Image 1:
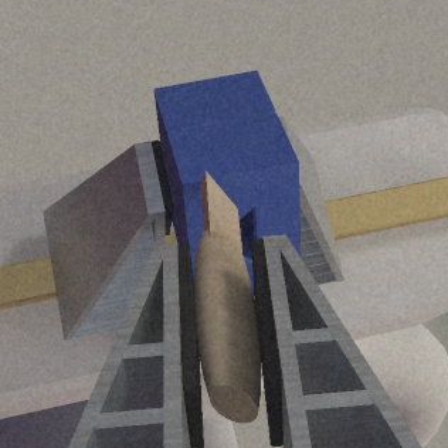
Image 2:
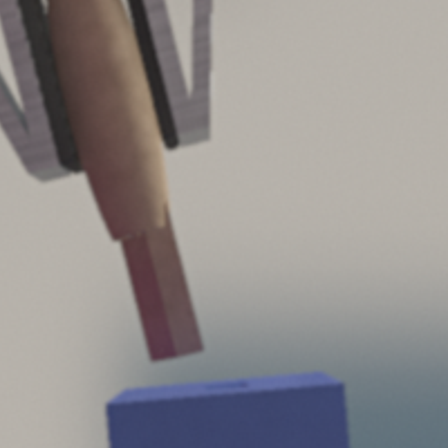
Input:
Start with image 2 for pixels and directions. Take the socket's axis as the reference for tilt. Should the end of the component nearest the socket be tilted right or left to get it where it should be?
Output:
left
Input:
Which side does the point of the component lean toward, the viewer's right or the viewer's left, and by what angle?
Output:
The viewer's right, 9°
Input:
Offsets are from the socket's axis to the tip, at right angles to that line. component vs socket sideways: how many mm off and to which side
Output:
3.8 mm, left
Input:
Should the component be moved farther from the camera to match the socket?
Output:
No
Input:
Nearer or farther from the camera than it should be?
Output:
farther
